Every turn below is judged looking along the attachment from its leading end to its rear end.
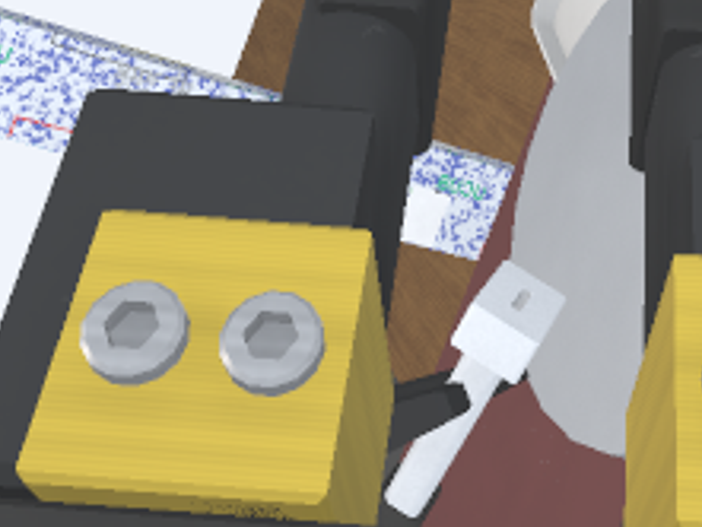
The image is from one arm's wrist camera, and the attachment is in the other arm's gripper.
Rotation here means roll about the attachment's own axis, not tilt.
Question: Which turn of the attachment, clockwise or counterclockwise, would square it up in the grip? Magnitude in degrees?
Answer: Clockwise, 17°

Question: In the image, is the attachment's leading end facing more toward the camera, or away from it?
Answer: Toward

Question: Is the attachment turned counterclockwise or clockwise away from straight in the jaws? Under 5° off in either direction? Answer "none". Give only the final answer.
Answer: Counterclockwise
